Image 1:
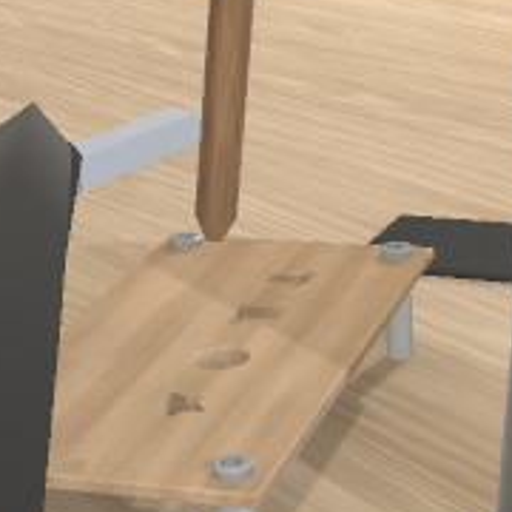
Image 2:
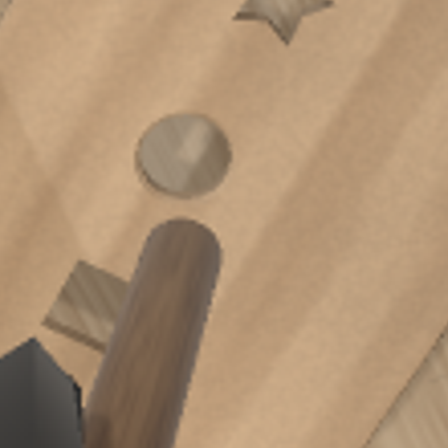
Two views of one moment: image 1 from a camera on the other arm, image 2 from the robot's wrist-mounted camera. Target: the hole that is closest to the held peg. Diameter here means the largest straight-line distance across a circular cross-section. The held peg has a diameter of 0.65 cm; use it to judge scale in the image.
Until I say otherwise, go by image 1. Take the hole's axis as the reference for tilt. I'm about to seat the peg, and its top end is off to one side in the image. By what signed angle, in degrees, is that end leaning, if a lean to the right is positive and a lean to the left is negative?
8°
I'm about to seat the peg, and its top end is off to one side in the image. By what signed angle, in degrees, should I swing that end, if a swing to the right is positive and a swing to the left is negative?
-8°
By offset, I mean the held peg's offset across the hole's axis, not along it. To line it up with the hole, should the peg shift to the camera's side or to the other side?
the other side
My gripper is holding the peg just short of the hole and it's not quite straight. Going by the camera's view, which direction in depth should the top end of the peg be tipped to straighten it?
Away from the camera
